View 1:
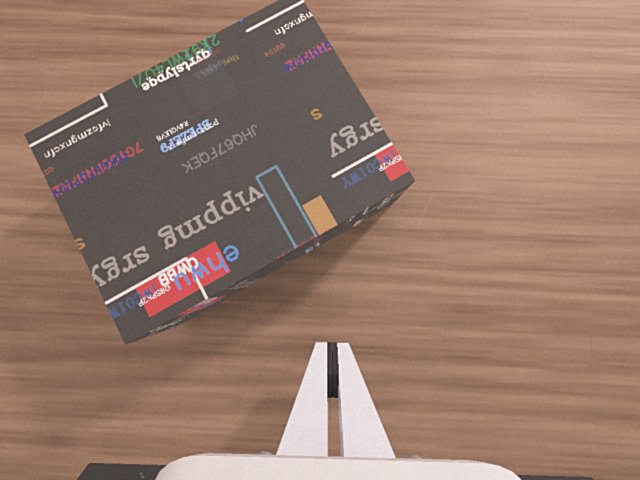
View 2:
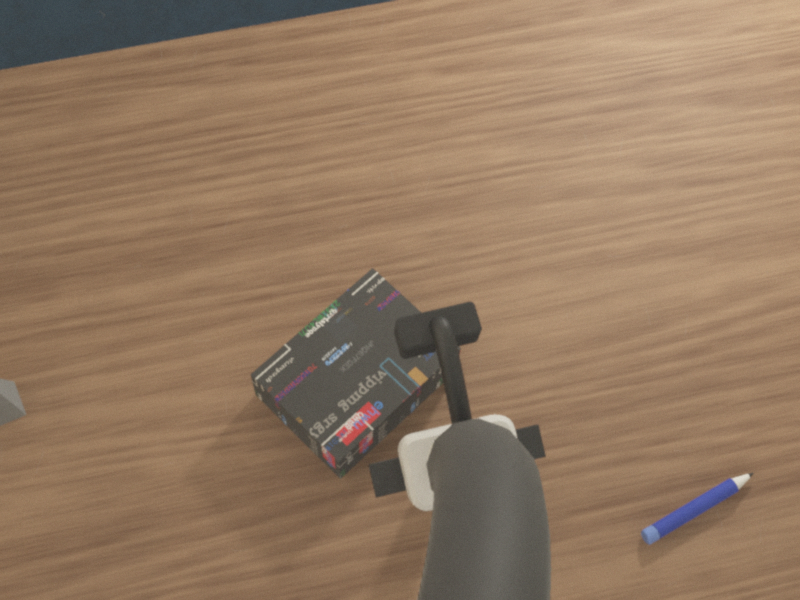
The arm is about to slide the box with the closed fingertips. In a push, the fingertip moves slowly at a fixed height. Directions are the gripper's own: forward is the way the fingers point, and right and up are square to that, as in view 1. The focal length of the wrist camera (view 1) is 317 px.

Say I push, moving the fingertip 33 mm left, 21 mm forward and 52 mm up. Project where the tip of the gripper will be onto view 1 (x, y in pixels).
[263, 228]

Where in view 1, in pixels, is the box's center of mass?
[231, 173]

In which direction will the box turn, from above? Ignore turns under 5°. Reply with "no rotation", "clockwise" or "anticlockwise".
no rotation

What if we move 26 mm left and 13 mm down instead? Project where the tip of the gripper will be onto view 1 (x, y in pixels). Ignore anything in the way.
[274, 376]
